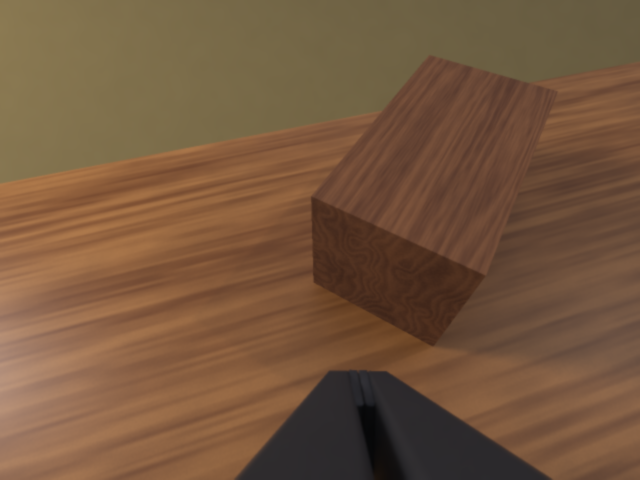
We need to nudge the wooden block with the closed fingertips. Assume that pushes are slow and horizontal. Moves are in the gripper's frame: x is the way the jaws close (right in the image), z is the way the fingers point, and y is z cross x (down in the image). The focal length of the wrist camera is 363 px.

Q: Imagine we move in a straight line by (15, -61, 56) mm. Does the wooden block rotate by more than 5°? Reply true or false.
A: true

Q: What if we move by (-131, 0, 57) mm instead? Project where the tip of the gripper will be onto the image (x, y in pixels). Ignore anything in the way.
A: (40, 322)

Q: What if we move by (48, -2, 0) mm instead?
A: (532, 396)
